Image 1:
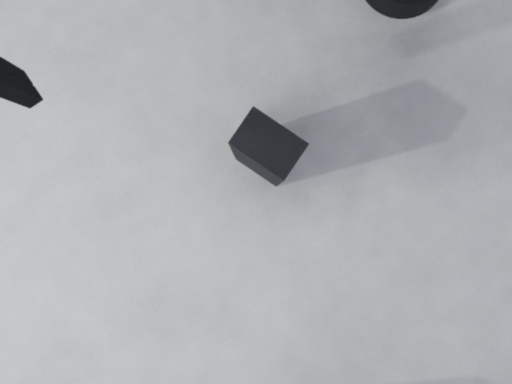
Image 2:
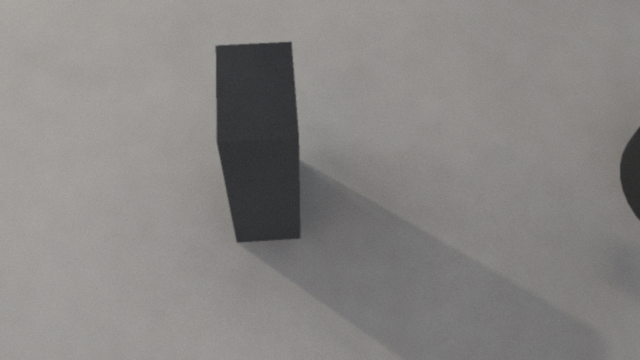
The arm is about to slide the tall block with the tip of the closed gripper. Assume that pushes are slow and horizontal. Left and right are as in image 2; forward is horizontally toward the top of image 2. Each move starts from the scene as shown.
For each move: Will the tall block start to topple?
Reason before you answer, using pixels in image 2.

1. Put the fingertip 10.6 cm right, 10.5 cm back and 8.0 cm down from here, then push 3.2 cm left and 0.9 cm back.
Center of mass: (261, 150)
Path: (342, 98) to (270, 115)
The push is 7.4 cm up, and the edge of the base is 1.7 cm past the center of mass.
Tipping takes table friction over about 0.2, and most tables have more.
Answer: Yes.

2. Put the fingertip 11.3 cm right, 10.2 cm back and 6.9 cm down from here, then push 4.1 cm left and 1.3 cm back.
Center of mass: (261, 150)
Path: (359, 78) to (263, 101)
The push is 8.5 cm up, and the edge of the base is 1.7 cm past the center of mass.
Tipping takes table friction over about 0.2, and most tables have more.
Answer: Yes.
